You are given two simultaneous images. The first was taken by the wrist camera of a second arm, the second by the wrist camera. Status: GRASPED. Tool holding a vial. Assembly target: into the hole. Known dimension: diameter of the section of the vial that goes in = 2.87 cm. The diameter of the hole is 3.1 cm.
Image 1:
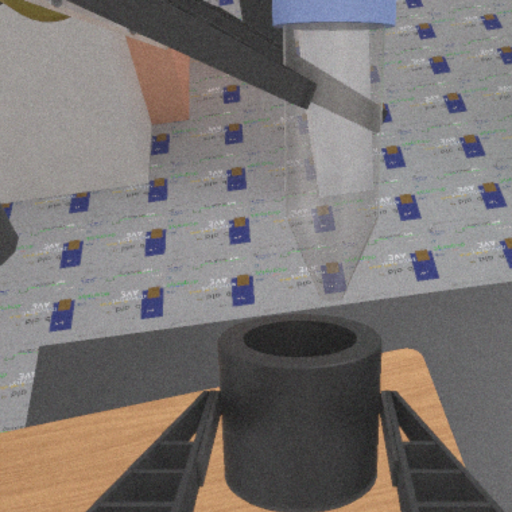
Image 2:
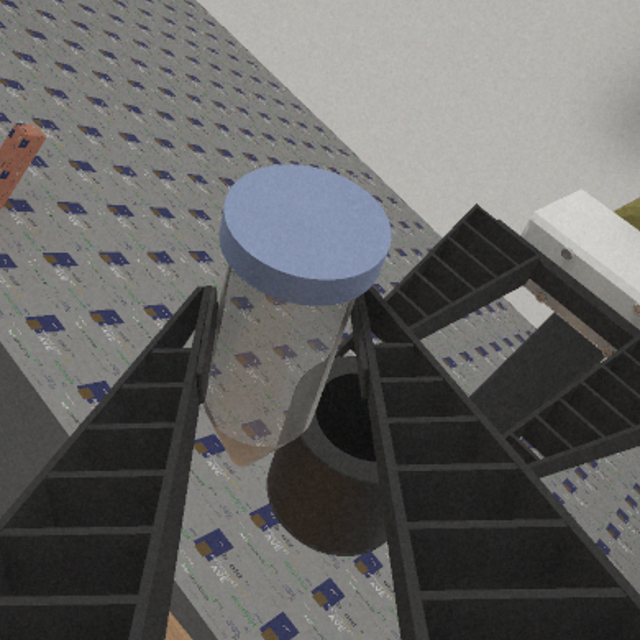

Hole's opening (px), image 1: [300, 337]
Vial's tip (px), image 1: [331, 297]
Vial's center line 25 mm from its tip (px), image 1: [332, 219]
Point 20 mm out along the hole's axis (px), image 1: [299, 265]
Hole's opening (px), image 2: [367, 415]
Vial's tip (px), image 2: [242, 455]
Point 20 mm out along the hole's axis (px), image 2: [386, 372]
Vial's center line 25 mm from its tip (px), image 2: [258, 399]
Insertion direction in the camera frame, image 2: [-0.17, 0.70, 0.69]
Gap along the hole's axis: 0.1 mm
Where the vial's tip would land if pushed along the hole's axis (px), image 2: [242, 455]
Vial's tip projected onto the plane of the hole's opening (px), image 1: [331, 298]

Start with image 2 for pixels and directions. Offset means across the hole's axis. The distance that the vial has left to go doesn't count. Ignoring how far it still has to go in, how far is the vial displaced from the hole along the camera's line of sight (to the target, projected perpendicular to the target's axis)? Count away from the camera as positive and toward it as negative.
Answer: -28.0 mm

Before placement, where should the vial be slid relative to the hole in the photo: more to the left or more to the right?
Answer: It should be slid more to the right.

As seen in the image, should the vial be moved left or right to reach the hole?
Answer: Right

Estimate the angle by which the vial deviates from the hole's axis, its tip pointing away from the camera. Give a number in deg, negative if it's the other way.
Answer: 0.0

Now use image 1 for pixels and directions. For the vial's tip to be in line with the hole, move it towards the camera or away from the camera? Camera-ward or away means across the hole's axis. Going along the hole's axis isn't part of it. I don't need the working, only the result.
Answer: Towards
